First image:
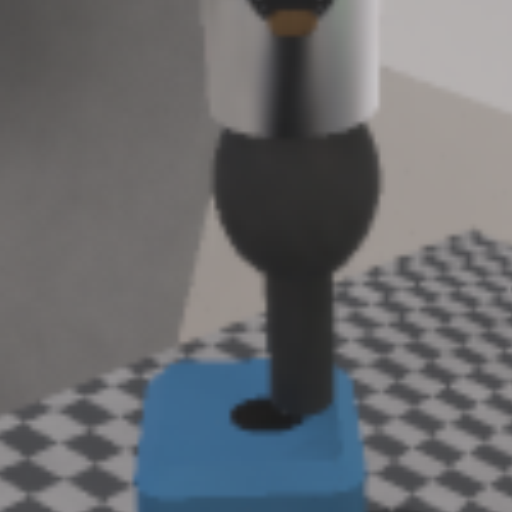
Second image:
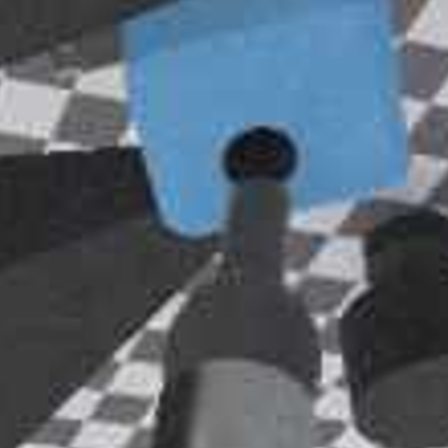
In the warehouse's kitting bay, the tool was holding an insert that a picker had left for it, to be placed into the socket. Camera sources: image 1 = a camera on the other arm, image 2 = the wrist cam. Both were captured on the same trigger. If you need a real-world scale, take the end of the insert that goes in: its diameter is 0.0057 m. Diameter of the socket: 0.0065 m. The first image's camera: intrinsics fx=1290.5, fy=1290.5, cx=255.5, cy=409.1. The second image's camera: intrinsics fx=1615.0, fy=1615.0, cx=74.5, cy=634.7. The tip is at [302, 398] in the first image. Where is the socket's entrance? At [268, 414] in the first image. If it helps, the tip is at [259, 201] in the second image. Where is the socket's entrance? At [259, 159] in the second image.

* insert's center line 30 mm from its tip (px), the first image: [292, 64]
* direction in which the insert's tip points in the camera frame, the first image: [0.04, 0.81, 0.59]
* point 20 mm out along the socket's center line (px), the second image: [274, 310]
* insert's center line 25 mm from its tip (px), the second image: [237, 400]
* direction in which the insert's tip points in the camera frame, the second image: [0.14, -0.79, 0.59]
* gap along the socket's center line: 1.8 mm
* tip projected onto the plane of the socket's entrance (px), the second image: [258, 189]
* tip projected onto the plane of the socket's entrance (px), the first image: [302, 417]
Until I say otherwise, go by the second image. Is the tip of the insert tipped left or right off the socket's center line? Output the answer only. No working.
right
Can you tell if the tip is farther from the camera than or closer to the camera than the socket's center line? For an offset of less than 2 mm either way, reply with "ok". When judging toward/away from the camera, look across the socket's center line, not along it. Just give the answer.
farther
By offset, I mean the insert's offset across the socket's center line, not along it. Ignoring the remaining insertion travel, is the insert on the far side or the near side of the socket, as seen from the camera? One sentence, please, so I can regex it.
It is on the far side.
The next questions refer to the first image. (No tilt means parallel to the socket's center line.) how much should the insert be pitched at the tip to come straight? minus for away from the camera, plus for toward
+7°
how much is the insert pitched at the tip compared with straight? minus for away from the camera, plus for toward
-7°
